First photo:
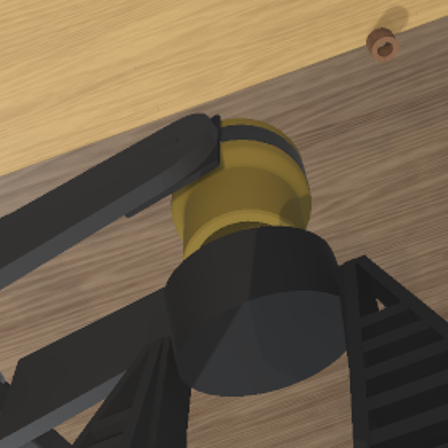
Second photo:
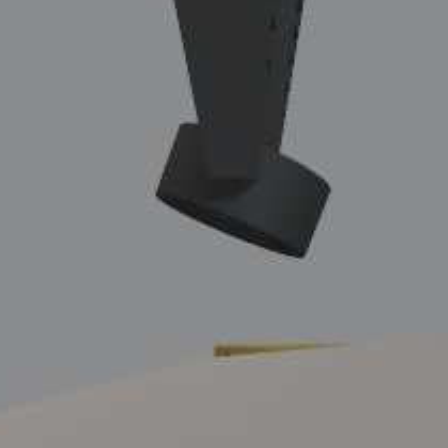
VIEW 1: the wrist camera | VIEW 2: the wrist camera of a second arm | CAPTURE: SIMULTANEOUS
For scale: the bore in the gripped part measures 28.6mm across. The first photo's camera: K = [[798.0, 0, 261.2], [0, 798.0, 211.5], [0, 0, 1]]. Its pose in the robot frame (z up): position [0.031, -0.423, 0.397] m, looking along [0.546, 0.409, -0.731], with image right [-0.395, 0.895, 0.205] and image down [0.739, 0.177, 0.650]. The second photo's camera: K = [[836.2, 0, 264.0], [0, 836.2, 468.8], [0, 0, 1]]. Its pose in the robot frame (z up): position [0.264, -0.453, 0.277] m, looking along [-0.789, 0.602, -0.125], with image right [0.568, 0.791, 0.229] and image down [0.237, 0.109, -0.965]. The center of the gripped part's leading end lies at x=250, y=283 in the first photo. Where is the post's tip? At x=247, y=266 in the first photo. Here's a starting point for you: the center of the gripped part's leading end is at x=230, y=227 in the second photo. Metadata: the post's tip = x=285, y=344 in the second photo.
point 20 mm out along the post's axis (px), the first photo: x=253, y=326
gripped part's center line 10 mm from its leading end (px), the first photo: x=264, y=329
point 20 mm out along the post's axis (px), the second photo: x=285, y=238
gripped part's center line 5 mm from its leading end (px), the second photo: x=239, y=202
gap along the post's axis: 23 mm
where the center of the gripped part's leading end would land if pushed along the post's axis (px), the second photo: x=230, y=344
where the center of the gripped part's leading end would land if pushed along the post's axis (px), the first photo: x=243, y=217
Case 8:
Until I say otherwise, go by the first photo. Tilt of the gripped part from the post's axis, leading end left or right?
left
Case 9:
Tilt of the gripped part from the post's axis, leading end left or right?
left
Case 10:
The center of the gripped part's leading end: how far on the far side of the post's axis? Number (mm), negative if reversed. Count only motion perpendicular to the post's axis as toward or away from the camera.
-12
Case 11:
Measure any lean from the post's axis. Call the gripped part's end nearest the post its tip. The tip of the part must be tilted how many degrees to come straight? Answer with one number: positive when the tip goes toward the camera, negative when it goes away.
-19°
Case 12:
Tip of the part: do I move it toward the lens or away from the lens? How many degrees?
Away from the lens, 19°
